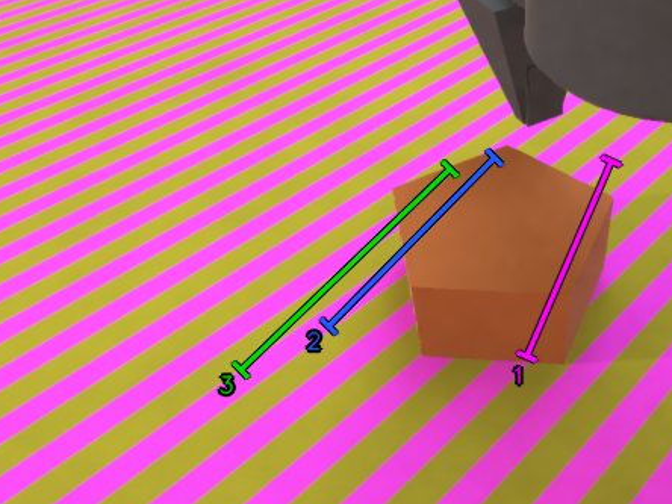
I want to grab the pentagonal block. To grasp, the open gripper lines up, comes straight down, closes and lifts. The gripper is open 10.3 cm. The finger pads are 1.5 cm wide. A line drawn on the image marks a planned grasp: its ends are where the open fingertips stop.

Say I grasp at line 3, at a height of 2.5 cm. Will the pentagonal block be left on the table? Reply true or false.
true
